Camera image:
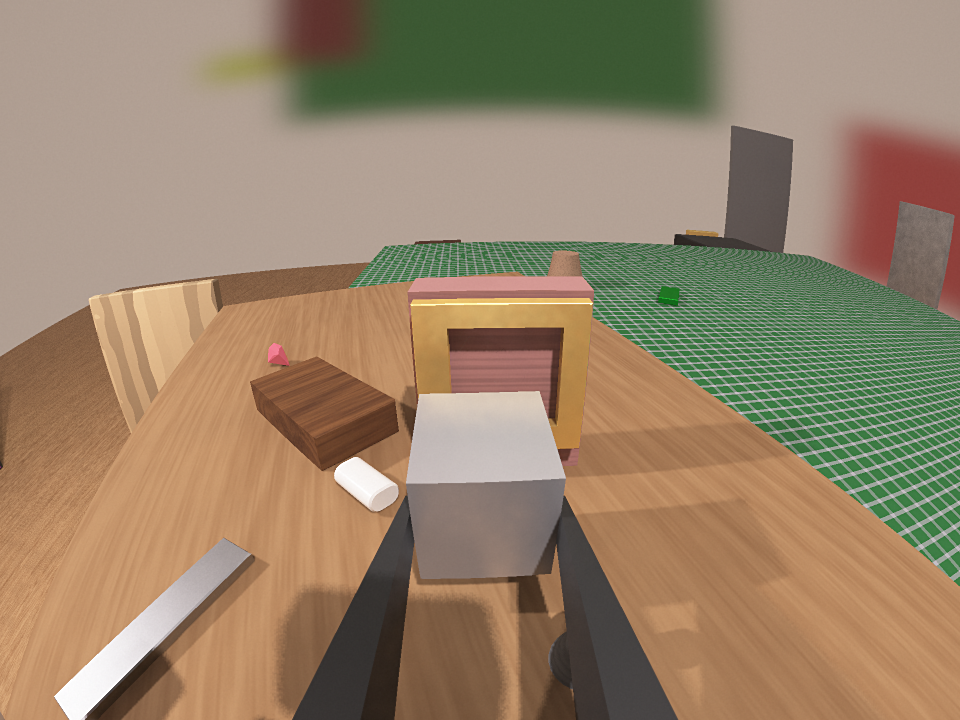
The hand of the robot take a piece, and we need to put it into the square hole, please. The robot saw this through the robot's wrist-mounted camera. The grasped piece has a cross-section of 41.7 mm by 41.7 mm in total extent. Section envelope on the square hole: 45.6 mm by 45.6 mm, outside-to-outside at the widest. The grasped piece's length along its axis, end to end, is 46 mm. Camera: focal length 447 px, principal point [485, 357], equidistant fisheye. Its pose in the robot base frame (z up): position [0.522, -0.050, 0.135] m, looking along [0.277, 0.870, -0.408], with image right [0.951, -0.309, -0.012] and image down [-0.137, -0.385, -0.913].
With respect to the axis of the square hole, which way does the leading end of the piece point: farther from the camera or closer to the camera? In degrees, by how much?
1° closer
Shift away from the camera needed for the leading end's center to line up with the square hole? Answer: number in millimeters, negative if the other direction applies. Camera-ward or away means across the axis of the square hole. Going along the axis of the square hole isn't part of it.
-12
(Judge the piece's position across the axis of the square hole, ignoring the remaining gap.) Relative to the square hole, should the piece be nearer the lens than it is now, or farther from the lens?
Nearer
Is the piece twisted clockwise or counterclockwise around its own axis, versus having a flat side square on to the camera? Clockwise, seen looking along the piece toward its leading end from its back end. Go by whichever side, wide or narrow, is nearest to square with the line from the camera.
clockwise
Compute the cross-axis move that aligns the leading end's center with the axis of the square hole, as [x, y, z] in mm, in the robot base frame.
[9.8, -3.2, 12.0]
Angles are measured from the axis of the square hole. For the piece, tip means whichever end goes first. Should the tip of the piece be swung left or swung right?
It should be swung right.
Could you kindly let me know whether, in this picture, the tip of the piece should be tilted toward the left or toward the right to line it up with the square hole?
The tip should be tilted toward the right.
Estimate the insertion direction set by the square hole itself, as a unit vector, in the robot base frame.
[0.31, 0.95, 0.00]
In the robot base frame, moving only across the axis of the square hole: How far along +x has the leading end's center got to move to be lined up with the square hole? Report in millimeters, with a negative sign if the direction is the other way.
10
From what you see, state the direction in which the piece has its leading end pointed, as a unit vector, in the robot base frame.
[0.26, 0.96, 0.02]
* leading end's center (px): [479, 441]
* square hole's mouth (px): [505, 380]
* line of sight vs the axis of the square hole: 27°
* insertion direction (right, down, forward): [0.00, -0.41, 0.91]
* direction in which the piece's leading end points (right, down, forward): [-0.05, -0.43, 0.90]
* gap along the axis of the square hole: 26 mm
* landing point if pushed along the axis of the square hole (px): [480, 406]
